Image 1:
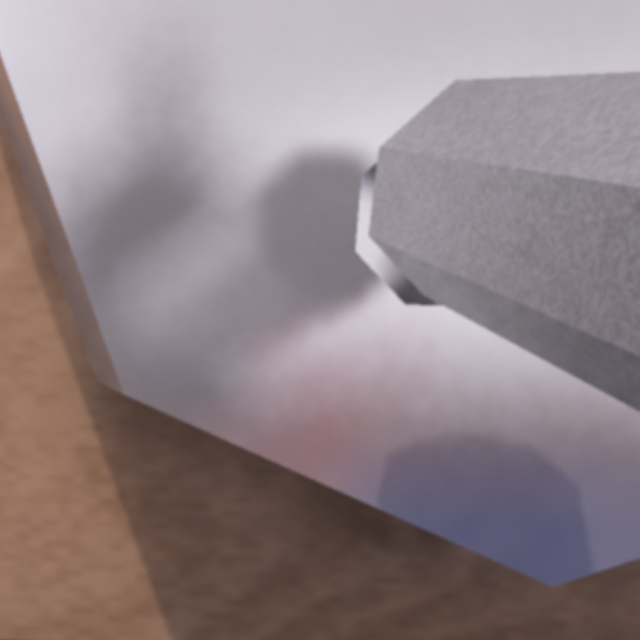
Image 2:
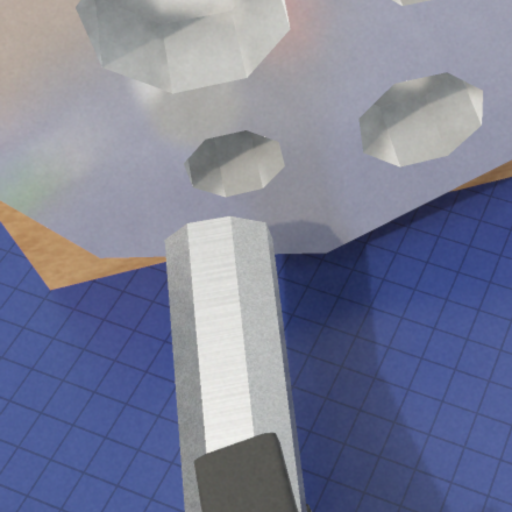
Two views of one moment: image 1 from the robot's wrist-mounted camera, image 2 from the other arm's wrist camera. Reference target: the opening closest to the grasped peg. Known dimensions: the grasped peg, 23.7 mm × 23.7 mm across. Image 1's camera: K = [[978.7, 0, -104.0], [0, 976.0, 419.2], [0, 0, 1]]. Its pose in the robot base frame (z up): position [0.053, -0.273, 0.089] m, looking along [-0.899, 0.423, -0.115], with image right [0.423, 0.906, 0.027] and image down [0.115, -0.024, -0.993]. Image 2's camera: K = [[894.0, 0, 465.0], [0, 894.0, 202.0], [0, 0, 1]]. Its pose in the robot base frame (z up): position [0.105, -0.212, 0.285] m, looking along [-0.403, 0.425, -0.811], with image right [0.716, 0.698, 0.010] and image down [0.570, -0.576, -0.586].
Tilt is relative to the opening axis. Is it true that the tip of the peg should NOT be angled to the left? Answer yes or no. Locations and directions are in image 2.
no

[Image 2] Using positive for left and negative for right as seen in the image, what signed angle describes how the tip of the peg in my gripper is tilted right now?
-4°

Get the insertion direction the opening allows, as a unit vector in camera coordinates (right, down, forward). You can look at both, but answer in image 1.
[0.06, -0.11, 0.99]

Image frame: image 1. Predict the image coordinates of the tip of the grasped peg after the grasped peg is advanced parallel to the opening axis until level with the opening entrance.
[397, 210]

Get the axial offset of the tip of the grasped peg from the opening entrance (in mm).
22

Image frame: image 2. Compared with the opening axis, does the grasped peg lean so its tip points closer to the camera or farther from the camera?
closer

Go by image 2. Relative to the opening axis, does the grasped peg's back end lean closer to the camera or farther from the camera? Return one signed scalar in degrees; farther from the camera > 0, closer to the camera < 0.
12

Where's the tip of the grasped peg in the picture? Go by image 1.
[486, 190]

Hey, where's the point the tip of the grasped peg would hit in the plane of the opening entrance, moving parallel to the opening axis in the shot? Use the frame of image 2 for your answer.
[207, 170]

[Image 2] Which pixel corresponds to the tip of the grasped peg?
[220, 238]

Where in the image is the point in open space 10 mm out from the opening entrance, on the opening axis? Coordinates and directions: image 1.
[492, 207]

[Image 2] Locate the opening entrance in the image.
[235, 164]

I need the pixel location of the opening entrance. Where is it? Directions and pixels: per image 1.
[451, 215]

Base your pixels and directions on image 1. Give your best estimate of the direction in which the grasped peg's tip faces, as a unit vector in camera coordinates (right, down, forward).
[0.16, -0.31, 0.94]

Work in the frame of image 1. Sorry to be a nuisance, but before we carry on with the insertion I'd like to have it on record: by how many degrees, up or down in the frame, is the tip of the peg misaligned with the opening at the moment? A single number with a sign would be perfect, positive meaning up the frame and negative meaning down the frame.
+10°

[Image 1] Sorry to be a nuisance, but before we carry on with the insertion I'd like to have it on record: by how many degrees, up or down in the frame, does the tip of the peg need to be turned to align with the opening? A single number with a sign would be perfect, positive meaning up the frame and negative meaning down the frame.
-10°

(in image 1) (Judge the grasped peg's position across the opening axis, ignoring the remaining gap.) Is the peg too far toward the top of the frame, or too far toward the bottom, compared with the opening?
Too far toward the top
